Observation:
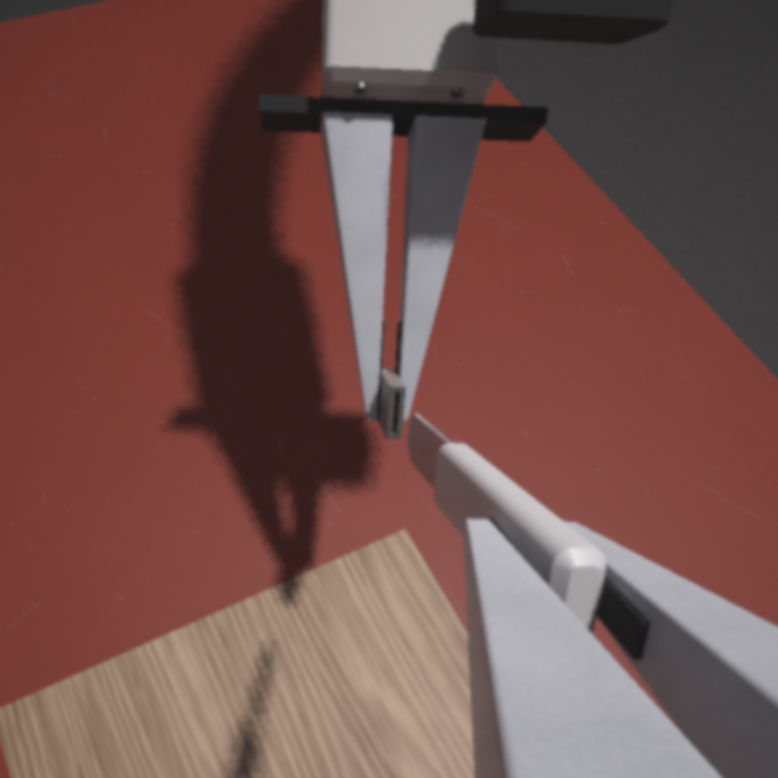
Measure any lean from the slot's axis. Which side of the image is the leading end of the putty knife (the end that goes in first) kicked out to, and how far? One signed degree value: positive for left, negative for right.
3°
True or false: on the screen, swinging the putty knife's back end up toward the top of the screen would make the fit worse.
True
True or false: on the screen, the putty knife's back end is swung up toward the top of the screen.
True
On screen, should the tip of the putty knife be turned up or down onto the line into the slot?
up
